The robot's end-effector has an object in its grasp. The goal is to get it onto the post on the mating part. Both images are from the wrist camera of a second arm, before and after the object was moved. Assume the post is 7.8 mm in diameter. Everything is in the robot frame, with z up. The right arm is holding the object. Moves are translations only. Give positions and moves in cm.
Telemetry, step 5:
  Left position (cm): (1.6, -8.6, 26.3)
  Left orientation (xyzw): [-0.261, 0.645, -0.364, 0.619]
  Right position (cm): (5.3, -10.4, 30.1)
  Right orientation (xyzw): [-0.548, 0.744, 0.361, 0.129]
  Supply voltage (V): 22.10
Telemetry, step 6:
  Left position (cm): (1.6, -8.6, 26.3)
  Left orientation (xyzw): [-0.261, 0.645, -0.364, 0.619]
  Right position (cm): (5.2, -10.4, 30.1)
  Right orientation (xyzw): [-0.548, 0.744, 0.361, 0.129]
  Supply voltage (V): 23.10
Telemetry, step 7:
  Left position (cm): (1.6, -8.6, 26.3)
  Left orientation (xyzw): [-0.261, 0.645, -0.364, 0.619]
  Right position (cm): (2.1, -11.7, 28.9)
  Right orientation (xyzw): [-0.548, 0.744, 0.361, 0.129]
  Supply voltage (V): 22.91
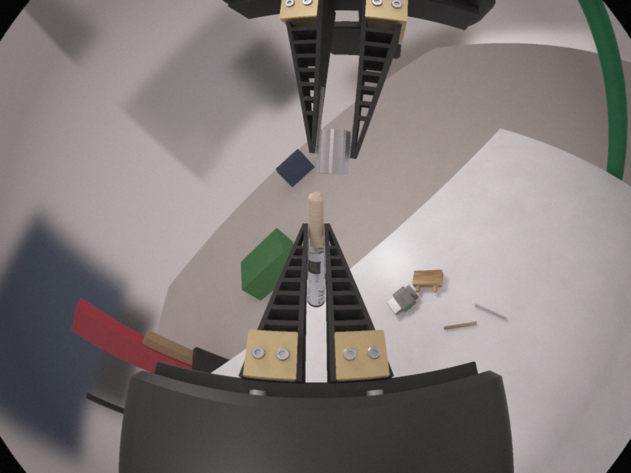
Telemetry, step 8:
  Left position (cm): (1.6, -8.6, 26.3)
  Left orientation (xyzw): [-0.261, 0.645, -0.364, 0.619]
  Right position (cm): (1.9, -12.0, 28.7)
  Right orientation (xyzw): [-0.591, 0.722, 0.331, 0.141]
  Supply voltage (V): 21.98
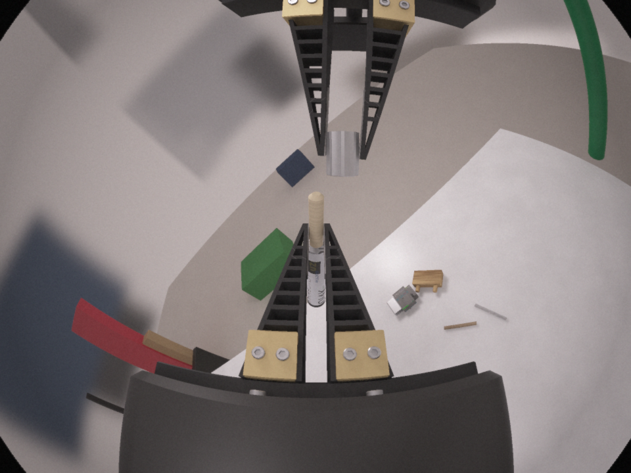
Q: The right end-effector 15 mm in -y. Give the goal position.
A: (1.9, -13.5, 28.7)
